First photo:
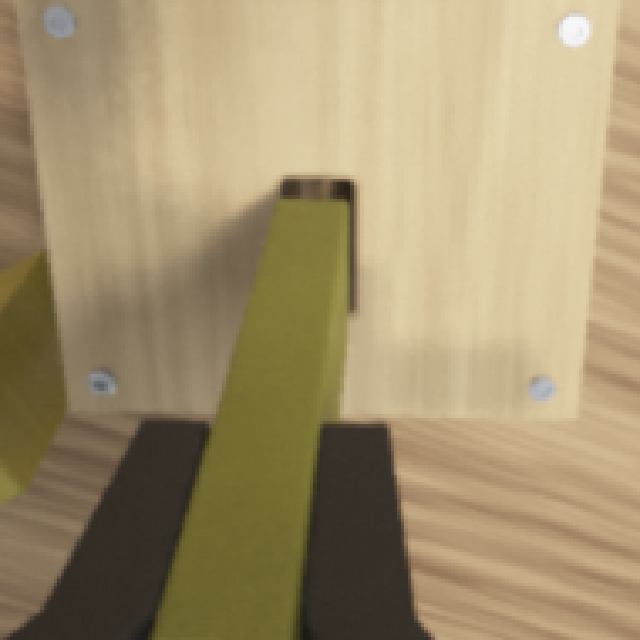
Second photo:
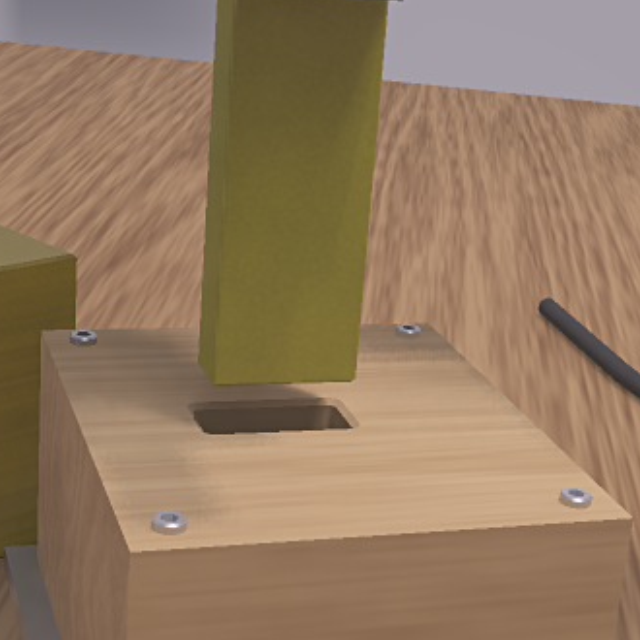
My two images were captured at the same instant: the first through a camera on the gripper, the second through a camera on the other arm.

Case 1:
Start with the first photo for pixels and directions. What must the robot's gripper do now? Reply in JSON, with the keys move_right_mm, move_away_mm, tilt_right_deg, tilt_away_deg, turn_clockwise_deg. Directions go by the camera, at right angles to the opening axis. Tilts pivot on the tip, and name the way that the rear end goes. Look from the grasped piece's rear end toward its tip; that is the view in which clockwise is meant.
{"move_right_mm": 0.2, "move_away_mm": 0.0, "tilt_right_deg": 1, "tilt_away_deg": 0, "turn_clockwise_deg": 0}

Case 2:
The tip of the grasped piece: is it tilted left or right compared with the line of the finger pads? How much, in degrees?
right, 1°
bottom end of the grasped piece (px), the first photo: (313, 269)
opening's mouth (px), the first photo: (317, 250)
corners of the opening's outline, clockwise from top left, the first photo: (279, 179), (354, 180), (354, 318), (283, 317)
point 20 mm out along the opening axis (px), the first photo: (307, 318)
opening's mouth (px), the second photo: (273, 415)
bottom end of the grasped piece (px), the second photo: (276, 372)
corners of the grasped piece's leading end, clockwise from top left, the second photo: (196, 363), (336, 359), (356, 382), (212, 387)
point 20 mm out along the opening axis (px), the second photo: (283, 276)
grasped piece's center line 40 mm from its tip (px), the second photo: (297, 79)
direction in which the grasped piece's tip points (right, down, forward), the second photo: [-0.09, 0.94, 0.34]
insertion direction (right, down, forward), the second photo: [-0.10, 0.93, 0.35]
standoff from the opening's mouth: 6.2 mm
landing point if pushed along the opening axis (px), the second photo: (273, 414)
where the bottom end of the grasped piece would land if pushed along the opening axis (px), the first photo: (316, 250)
